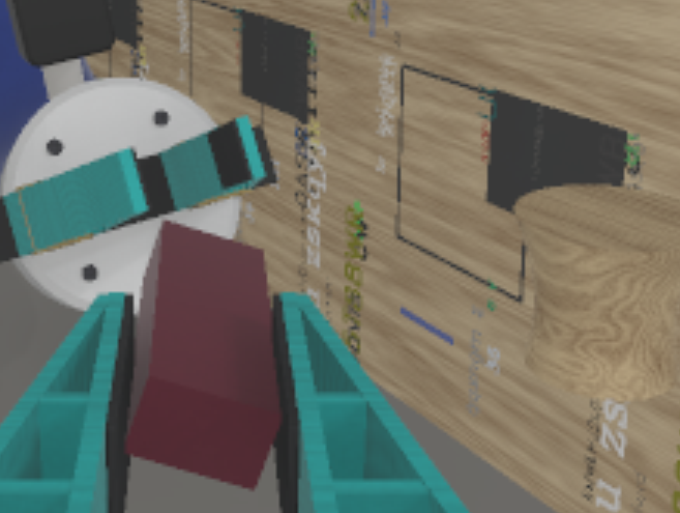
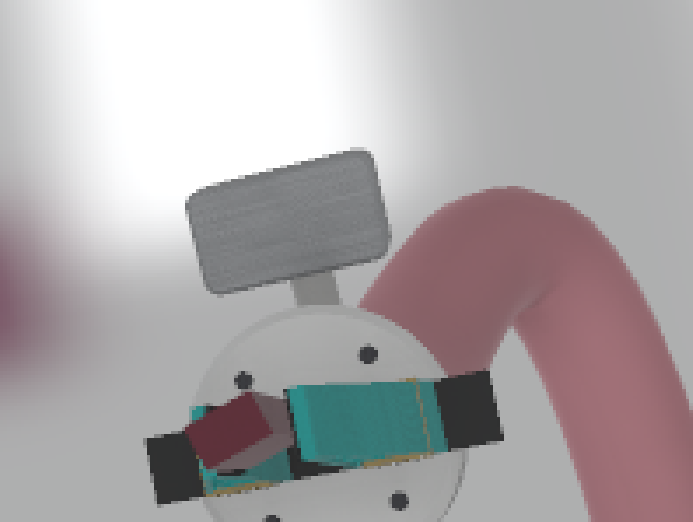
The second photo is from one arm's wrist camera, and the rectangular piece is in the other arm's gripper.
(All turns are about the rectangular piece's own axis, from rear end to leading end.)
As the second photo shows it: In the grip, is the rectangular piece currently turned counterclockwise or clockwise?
counterclockwise

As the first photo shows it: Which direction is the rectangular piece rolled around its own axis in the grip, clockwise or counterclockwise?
clockwise

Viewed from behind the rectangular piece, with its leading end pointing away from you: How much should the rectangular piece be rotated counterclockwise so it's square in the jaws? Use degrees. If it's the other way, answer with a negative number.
18.0
